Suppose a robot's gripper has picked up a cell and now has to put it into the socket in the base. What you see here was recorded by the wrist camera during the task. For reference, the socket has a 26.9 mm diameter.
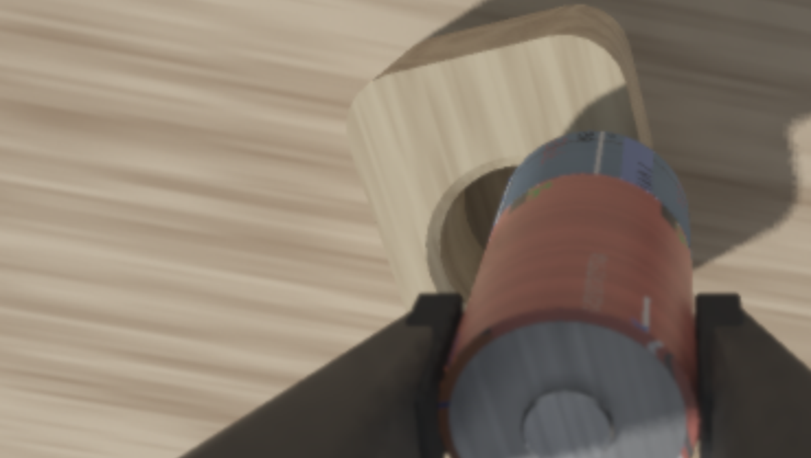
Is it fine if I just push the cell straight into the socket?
Not yet. Swing the cell's tail end 5.4° closer to the camera, pivoting on its leading end. Move the cell 8.4 mm left and 11.0 mm farther from the camera. Then slide it straight in.
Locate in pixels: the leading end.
[595, 218]
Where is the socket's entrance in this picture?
[527, 254]
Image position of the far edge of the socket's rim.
[510, 333]
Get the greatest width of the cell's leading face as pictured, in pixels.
187
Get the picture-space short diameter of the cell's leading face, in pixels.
170
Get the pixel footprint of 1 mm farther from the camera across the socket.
6.2
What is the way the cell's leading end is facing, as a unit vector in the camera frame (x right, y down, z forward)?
[0.01, -0.47, 0.88]
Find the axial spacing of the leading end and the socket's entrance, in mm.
9.0
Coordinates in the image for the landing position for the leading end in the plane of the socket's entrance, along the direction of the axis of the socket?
[598, 199]
